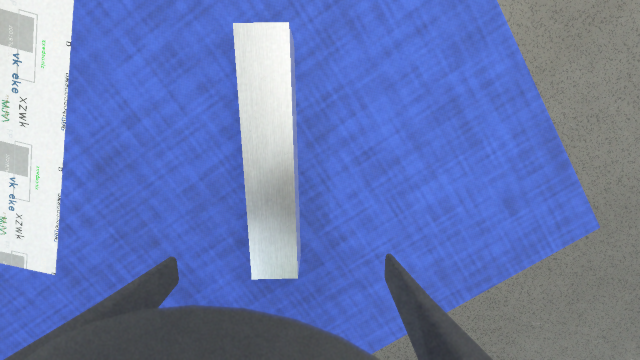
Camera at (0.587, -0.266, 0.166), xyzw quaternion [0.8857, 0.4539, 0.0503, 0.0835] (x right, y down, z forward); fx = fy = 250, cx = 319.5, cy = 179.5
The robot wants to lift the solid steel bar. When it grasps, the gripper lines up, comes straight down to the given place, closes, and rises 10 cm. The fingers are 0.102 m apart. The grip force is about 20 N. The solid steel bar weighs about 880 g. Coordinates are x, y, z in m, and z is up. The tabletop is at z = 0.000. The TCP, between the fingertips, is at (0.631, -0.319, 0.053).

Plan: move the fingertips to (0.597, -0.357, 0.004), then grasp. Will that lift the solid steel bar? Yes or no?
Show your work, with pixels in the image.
Open fingertips: (141, 223) and (292, 221)
Their height above the table: 0.004 m
Way in: a finger hits the solid steel bar at (289, 245).
Answer: No

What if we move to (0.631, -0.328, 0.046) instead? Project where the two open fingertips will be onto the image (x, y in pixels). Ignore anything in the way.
(172, 271) and (366, 268)

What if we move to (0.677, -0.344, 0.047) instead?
(206, 348) and (389, 345)
